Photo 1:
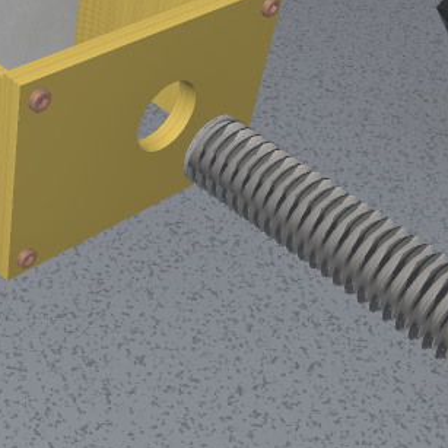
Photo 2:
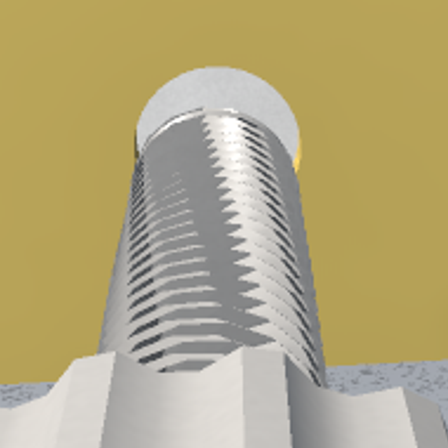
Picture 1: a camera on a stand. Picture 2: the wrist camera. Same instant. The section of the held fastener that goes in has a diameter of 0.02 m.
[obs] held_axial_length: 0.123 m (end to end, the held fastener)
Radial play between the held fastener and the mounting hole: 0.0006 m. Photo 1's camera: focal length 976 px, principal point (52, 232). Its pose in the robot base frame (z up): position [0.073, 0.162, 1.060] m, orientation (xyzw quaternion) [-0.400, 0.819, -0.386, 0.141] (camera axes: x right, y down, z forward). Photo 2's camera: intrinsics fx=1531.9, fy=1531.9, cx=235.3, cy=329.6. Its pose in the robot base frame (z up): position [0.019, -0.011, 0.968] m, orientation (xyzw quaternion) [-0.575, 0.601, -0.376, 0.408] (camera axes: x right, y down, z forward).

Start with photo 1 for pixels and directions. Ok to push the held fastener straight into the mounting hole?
Yes. It's lined up and straight, so push it straight in.
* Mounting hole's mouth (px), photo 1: (167, 116)
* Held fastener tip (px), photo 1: (208, 146)
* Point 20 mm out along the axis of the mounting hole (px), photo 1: (222, 155)
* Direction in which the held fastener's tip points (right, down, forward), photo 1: [-0.64, -0.55, 0.54]
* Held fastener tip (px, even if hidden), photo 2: (214, 186)
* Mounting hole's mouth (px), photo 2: (217, 149)
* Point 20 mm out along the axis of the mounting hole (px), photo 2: (216, 196)
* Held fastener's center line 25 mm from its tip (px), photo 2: (212, 258)
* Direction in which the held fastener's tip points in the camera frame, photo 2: [-0.01, -0.38, 0.92]
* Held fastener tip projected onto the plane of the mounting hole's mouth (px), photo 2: (215, 150)
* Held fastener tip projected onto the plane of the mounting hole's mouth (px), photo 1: (166, 117)
